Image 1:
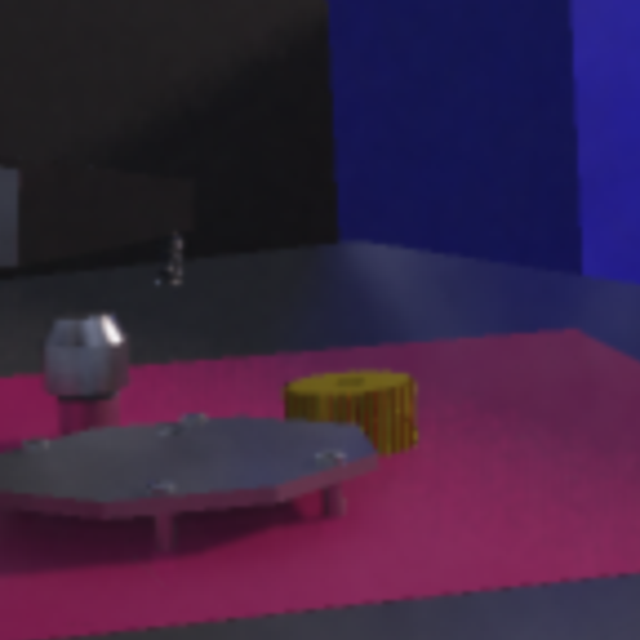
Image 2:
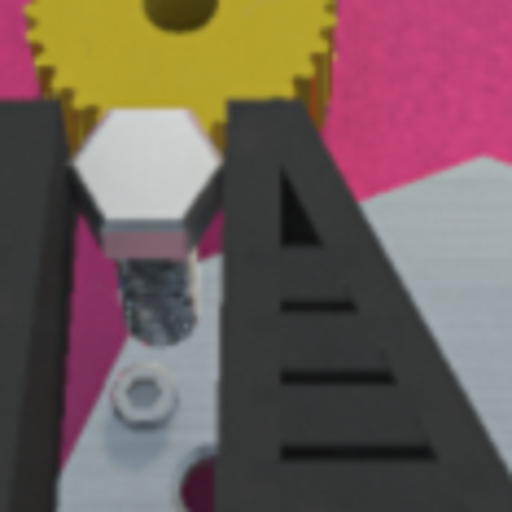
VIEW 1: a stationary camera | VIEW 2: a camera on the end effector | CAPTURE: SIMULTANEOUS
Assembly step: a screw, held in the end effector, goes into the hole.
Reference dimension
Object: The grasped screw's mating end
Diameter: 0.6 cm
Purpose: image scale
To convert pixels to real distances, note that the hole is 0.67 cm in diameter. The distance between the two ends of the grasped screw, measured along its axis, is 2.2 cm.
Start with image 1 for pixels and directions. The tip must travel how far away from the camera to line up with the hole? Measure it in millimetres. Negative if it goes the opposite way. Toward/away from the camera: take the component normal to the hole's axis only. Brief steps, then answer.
Image 1: tip at (169, 284), hole at (174, 431)
Image 2: tip at (161, 314), hole at (213, 486)
Let g be the gap along the axis, d the offset away from image 1's camera, and s the offset to the right in image 1
s ≈ 0.5 mm
In image 1 it looks 36.9 mm out along the axis: 0.98 g + 0.18 d = 36.9
In image 2 it looks -2.6 mm across the axis (right is positive): -0.85 d + 0.53 s = -2.6
Solving: g = 37.0 mm, d = 3.4 mm
Answer: -3.4

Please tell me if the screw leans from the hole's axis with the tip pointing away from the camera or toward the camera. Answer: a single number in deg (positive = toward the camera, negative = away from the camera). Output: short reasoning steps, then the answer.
If it were straight, the screw would be seen about 83° from end-on
It's seen about 84° from end-on
Its back end leans 84 - 83 = 1° away from the camera, so its tip points toward the camera
Answer: 1

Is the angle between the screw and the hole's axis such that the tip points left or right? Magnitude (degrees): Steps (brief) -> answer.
Tip at (169, 284)
10 mm back along its center line: (168, 244)
If it were straight, that would be at (167, 244)
The difference has a component of 1.7 px right
At about 4.02 px/mm, that's 1.7 / 4.02 = 0.4 mm
Its back end leans asin(0.4 / 10) = 2° that way, so its tip points left
Answer: Left, 2 deg
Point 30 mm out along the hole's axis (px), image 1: (168, 313)
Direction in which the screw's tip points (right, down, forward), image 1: [0.00, 1.00, 0.02]
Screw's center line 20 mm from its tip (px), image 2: (148, 182)
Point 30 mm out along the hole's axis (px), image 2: (201, 371)
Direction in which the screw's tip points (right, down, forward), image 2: [0.00, 0.57, 0.82]
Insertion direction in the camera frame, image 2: [0.02, 0.54, 0.84]
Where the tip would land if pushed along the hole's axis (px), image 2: (184, 466)
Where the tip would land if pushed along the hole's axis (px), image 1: (176, 429)

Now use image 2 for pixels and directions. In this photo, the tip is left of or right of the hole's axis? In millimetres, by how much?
Left, 2.5 mm

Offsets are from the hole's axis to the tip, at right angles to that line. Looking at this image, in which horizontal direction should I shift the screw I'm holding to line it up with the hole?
To the right.
